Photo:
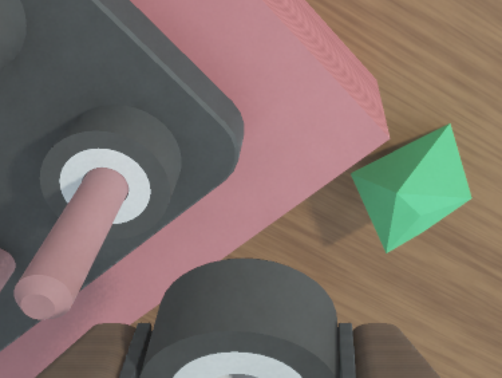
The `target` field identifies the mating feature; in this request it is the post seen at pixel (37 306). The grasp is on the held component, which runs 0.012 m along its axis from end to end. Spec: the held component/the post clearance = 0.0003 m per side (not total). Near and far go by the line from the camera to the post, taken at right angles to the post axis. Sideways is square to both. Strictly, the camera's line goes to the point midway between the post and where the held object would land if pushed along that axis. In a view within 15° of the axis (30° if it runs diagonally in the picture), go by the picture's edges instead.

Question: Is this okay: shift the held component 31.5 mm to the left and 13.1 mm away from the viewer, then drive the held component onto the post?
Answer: Not yet. Tilt the held component's back end 2° to the left and 6° toward the viewer, pivoting on its leading end. Then make that move, and guide it straight on.
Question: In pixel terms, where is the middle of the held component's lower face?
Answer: [248, 317]
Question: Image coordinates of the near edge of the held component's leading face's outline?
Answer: [277, 258]
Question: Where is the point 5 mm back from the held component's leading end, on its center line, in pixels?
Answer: [245, 346]
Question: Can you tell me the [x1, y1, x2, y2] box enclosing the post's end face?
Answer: [20, 293, 54, 319]
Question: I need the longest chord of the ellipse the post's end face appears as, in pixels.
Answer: 35 px
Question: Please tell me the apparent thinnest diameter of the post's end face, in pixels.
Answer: 25 px
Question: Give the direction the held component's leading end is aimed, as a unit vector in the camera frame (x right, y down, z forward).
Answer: [0.00, -0.48, 0.88]
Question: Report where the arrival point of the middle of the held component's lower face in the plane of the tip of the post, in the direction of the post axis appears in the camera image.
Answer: [250, 301]
